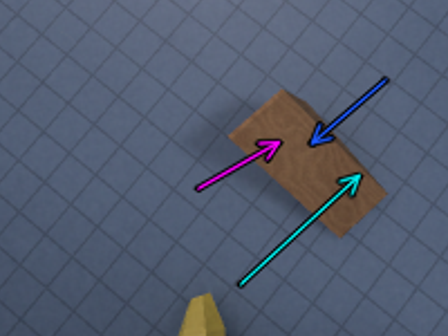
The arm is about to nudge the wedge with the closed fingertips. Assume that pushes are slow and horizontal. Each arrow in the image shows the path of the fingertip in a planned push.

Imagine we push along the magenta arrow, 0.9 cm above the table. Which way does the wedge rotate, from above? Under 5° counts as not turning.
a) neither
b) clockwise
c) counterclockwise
b
